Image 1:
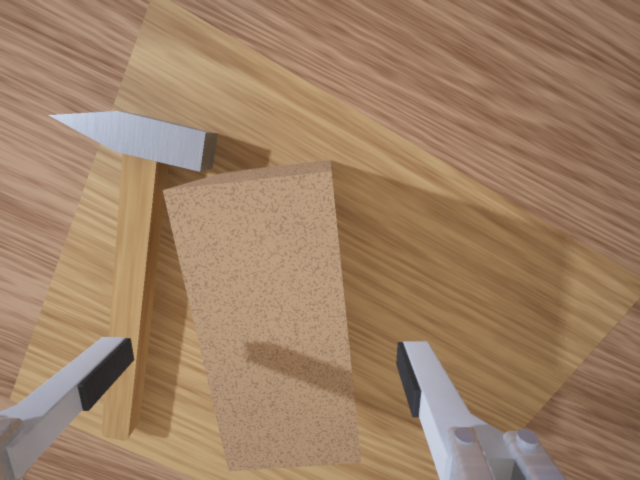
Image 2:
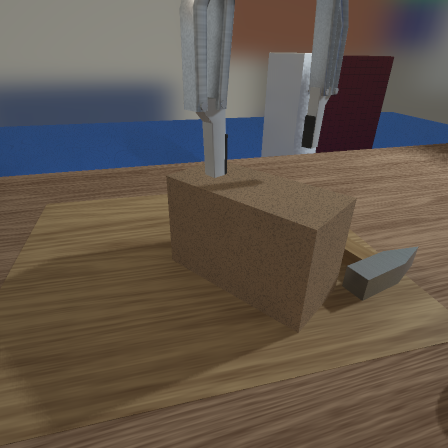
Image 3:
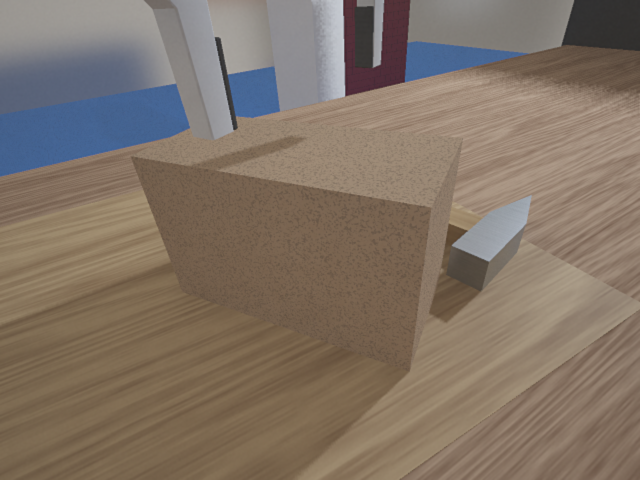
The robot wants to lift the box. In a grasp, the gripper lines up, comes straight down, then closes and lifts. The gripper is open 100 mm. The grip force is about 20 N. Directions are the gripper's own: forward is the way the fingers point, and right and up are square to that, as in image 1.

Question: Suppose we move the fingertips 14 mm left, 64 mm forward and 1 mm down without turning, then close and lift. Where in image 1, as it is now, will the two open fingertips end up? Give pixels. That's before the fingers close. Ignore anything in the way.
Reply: (170, 283) and (349, 285)

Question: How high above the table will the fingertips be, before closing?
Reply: 58 mm

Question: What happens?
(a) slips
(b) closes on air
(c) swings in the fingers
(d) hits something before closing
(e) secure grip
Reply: e

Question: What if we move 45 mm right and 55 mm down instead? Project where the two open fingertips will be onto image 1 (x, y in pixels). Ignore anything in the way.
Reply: (256, 463) and (496, 469)

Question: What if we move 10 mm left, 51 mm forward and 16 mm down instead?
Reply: (171, 319) and (358, 322)

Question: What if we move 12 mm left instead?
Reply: (102, 348) and (364, 352)

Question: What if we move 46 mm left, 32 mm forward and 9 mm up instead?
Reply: (72, 291) and (284, 293)

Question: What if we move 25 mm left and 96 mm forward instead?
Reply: (176, 263) and (330, 264)

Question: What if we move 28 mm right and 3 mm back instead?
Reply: (203, 354) and (475, 359)

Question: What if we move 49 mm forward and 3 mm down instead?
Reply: (185, 299) and (378, 301)
